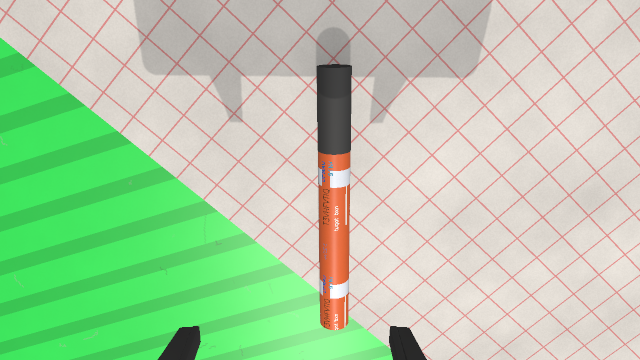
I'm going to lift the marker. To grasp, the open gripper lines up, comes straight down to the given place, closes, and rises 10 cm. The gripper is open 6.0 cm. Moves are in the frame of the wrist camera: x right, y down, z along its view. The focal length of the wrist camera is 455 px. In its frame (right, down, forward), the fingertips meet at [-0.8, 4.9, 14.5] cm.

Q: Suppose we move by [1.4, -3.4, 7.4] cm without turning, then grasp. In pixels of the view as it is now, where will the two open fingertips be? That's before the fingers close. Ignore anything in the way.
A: [271, 210] and [395, 211]

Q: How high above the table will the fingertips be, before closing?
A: 2.1 cm

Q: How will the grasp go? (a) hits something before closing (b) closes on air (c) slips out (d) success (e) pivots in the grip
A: b
